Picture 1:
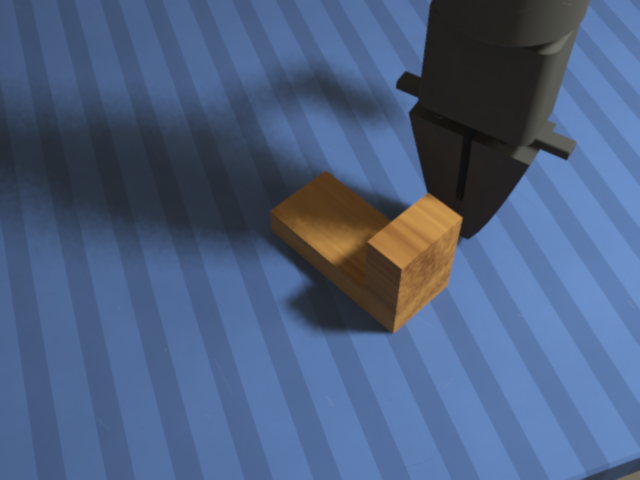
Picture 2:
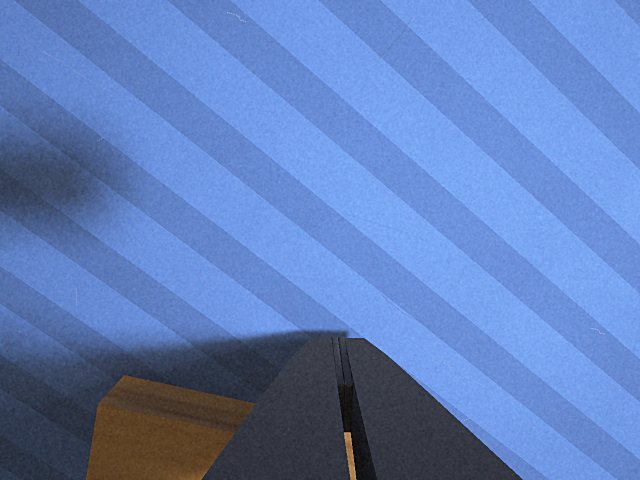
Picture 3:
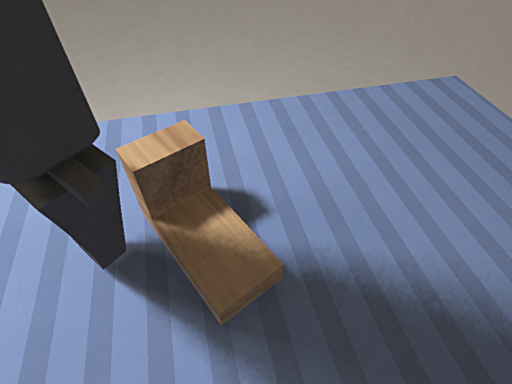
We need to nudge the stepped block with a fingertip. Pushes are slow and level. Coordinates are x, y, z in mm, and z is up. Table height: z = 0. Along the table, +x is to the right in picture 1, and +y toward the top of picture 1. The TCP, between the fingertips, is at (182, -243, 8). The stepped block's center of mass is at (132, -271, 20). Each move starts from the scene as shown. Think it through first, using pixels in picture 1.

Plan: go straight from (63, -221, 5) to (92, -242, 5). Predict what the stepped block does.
Center of mass: (376, 250)
Path: (257, 199) to (305, 226)
Looking along the push, its line passes 1 mm left of the center of mass.
That leaves almost no lever to turn it.
Answer: It slides along with almost no turn.

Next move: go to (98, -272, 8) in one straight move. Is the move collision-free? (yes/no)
Path of the gripper's tip: (458, 224) to (314, 265)
Height above the table: 8 mm to 8 mm
After 24 mm, a finger hits the stepped block at (395, 224).
Answer: no

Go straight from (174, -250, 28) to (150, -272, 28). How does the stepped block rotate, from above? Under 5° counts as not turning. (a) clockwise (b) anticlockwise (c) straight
Center of mass: (376, 250)
Path: (450, 211) to (410, 244)
Looking along the push, its line passes 14 mm left of the center of mass.
Pushing on the left turns it clockwise.
Answer: a

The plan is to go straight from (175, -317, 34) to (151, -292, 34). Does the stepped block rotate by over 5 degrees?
Center of mass: (376, 250)
Path: (467, 308) to (416, 267)
The line of the push goes through the center of mass.
That leaves almost no lever to turn it.
Answer: No
